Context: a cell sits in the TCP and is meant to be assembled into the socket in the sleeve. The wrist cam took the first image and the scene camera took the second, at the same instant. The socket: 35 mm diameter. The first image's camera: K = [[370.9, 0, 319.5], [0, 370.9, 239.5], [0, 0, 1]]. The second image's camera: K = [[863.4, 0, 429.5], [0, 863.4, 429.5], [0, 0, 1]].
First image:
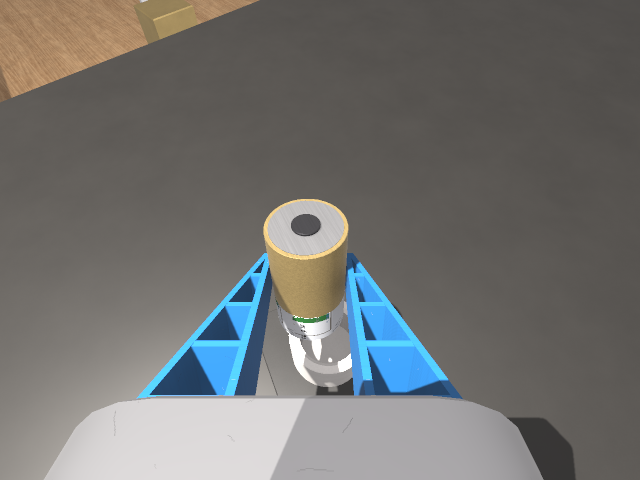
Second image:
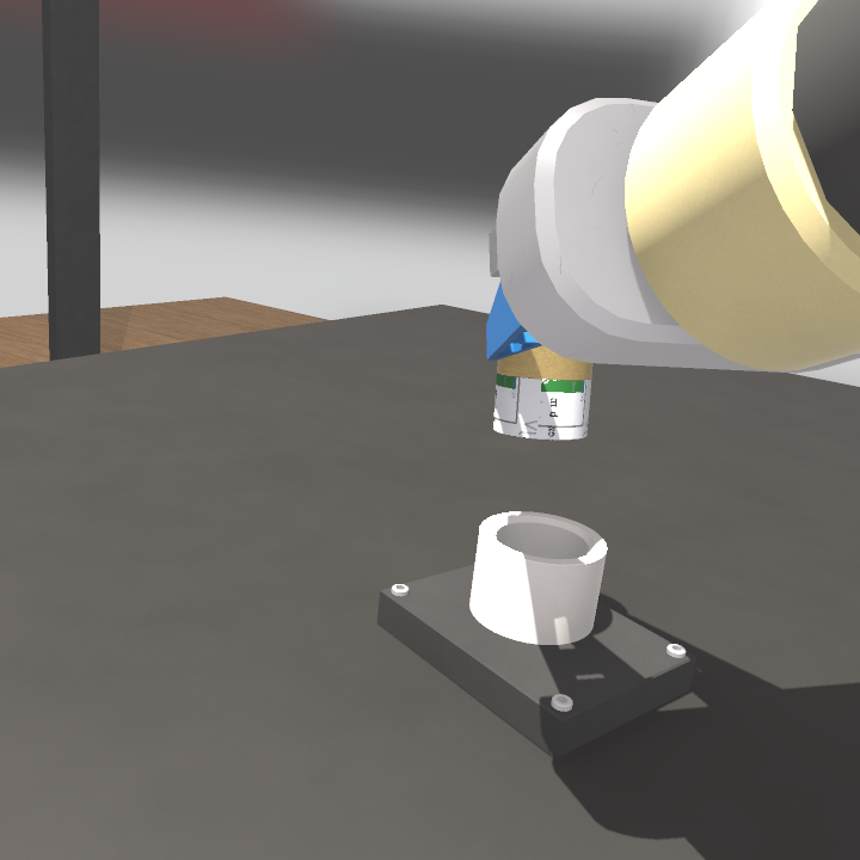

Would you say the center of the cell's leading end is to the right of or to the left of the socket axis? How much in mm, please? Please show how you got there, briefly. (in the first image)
Tip at x=310, y=310, socket at x=328, y=333
Gap along the axis ≈ 41.7 mm
Pushed straight in, it lands at x=312, y=339
Its miss has a component of 15.6 px to the left
Scale that way ≈ 1.66 px/mm
Offset = 15.6 / 1.66 = 9.4 mm
=> 9.4 mm left

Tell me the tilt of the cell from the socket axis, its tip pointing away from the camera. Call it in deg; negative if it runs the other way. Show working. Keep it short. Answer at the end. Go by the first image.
Tip at x=310, y=310
50 mm back along its center line: x=307, y=245
If it were straight, that would be at x=307, y=259
The difference has a component of 15.5 px further from the camera
At about 2.1 px/mm, that's 15.5 / 2.1 = 7.4 mm
Its rear end leans asin(7.4 / 50) = 9° that way, so its tip points nearer to the camera
=> -9

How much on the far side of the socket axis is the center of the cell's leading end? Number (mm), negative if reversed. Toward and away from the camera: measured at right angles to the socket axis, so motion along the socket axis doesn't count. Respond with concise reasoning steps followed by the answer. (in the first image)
The first image: tip at x=310, y=310, socket at x=328, y=333
The second image: tip at x=539, y=432, socket at x=543, y=536
Let g be the gap along the axis, d the offset away from the first image's camera, and s the offset to the right in the first image
s ≈ -9.4 mm
In the first image it looks 10.6 mm out along the axis: 0.35 g + 0.94 d + 0.06 s = 10.6
In the second image it looks 35.6 mm out along the axis: 0.92 g + 0.34 d + 0.18 s = 35.6
Solving: g = 41.9 mm, d = -3.7 mm
=> -3.7

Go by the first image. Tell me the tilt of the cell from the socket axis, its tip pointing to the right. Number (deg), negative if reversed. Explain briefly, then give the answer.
Tip at x=310, y=310
50 mm back along its center line: x=307, y=245
If it were straight, that would be at x=307, y=259
The difference has a component of 1.1 px to the left
At about 2.48 px/mm, that's 1.1 / 2.48 = 0.4 mm
Its rear end leans asin(0.4 / 50) = 0° that way
=> 0

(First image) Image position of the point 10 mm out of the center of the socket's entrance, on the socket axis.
x=328, y=327

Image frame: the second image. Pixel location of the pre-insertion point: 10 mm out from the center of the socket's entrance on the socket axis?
x=546, y=511

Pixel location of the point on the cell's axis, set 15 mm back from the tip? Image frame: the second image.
x=542, y=390

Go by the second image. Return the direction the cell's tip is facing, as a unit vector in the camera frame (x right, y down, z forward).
[-0.05, 0.99, 0.15]

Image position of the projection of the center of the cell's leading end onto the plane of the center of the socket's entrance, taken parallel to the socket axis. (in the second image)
x=523, y=540
